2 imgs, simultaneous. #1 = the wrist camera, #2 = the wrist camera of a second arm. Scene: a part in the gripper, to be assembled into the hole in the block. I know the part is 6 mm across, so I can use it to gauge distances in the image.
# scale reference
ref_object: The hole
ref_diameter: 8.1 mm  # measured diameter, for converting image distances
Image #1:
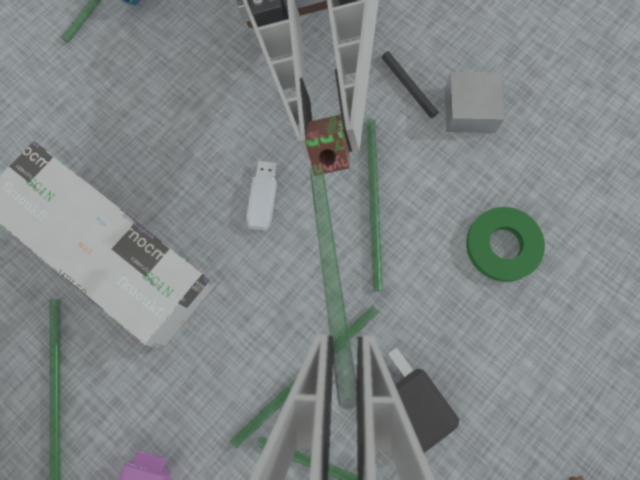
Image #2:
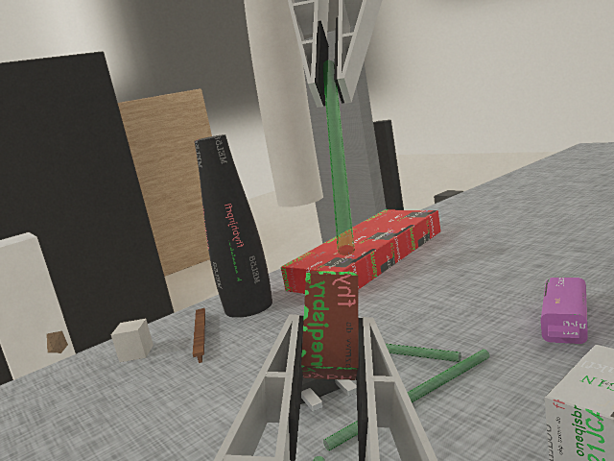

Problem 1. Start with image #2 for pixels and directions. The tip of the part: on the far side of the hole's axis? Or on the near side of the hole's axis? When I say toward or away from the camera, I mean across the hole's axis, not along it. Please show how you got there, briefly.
Image #2: tip at (346, 250), hole at (331, 280)
Image #1: tip at (316, 171), hole at (327, 157)
Let g be the gap along the axis, d the offset away from image #2's camera, and s the offset to the right in image #2
s ≈ 4.7 mm
In image #2 it looks 10.5 mm out along the axis: 0.93 g - 0.38 d + 0.01 s = 10.5
In image #1 it looks 6.4 mm out along the axis: 0.36 g + 0.88 d + 0.3 s = 6.4
Solving: g = 11.6 mm, d = 0.9 mm
Answer: Far side
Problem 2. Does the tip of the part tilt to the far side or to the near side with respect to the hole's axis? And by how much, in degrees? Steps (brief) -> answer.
Tip at (346, 250)
50 mm back along its center line: (337, 154)
If it were straight, that would be at (347, 134)
The difference has a component of 17.4 px to the far side
At about 1.51 px/mm, that's 17.4 / 1.51 = 11.5 mm
Its rear end leans asin(11.5 / 50) = 13° that way, so its tip points to the near side
Answer: Near side, 13°
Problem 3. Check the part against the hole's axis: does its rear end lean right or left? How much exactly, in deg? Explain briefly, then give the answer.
Tip at (346, 250)
50 mm back along its center line: (337, 154)
If it were straight, that would be at (347, 134)
The difference has a component of 10.2 px left
At about 2.51 px/mm, that's 10.2 / 2.51 = 4.1 mm
Its rear end leans asin(4.1 / 50) = 5° that way, so its tip points right
Answer: Left, 5°
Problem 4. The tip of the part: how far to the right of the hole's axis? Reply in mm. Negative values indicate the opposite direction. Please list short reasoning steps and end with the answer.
Tip at (346, 250), hole at (331, 280)
Gap along the axis ≈ 11.7 mm
Pushed straight in, it lands at (345, 281)
Its miss has a component of 14.1 px right
Scale that way ≈ 2.97 px/mm
Offset = 14.1 / 2.97 = 4.7 mm
Answer: 4.7
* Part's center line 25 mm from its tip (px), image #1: (321, 206)
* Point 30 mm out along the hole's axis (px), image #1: (324, 184)
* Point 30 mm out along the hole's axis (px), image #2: (333, 203)
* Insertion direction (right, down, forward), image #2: [-0.05, 0.89, -0.46]
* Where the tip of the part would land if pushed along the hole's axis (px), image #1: (317, 161)
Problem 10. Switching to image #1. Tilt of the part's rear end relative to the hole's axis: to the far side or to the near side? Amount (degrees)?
Far side, 11°
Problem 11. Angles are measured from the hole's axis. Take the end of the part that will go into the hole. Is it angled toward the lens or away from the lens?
Toward the lens
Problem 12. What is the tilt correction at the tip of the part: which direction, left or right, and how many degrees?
Right, 9°
